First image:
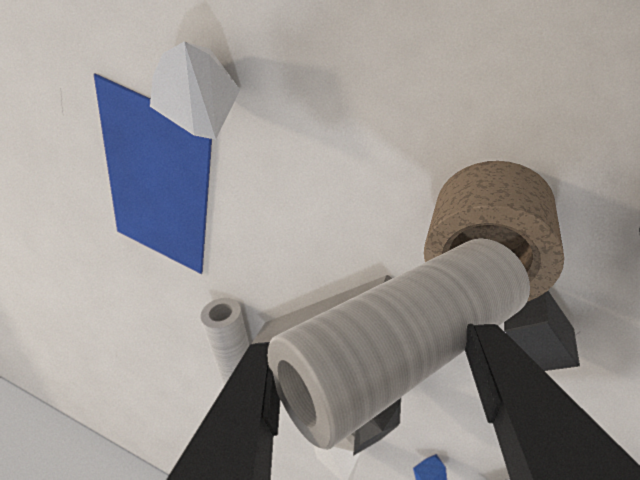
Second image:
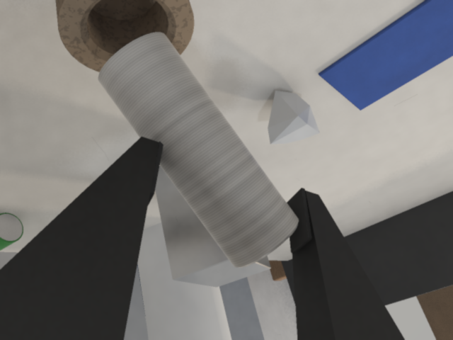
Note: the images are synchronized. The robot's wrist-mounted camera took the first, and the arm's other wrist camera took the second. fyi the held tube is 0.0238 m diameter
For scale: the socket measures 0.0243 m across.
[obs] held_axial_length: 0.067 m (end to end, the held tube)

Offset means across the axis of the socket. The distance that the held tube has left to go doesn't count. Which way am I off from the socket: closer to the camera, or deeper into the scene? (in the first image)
Closer to the camera.
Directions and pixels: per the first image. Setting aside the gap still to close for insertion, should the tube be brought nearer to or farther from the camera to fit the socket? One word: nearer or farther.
farther
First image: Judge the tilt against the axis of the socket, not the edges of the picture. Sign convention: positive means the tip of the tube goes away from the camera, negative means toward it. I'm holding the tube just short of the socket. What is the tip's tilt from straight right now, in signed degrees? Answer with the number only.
14
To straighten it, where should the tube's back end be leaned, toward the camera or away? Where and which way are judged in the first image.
It should be leaned away from the camera.
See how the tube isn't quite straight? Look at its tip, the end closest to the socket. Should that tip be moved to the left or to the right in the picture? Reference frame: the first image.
Left
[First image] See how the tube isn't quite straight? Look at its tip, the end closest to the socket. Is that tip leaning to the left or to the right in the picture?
Right
